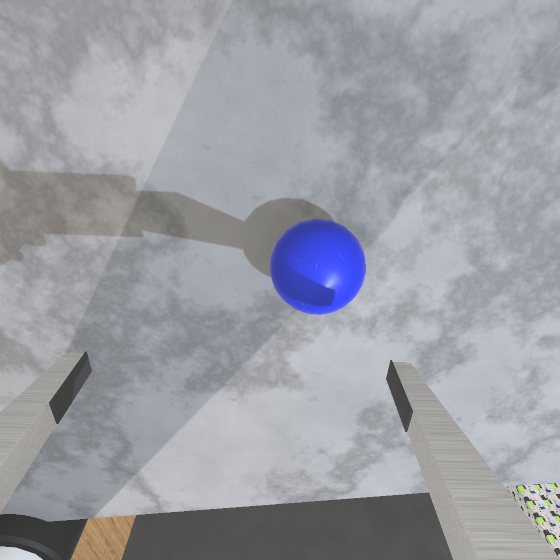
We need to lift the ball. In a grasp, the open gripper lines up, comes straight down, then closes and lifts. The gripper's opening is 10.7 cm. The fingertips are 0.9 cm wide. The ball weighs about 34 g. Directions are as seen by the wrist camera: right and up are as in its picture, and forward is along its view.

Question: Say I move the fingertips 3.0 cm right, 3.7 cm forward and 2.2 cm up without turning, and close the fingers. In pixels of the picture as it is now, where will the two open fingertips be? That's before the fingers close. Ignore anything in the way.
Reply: (197, 294) and (429, 301)

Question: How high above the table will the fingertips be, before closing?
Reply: 4.4 cm

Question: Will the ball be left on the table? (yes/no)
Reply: yes

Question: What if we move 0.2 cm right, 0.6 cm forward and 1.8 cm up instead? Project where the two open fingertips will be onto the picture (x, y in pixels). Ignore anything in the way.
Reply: (104, 308) and (389, 316)

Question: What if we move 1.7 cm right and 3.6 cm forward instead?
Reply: (167, 342) and (401, 349)

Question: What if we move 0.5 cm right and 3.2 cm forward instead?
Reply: (139, 345) and (379, 352)
